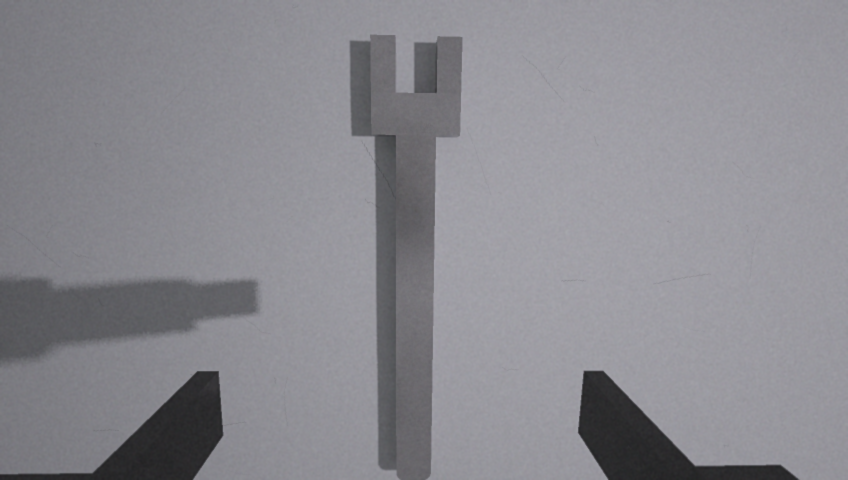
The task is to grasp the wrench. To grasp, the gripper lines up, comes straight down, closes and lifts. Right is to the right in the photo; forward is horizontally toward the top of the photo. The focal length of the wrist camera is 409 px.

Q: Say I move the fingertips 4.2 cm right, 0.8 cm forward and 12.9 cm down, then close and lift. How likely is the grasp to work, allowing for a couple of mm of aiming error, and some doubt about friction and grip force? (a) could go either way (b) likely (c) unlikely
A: a
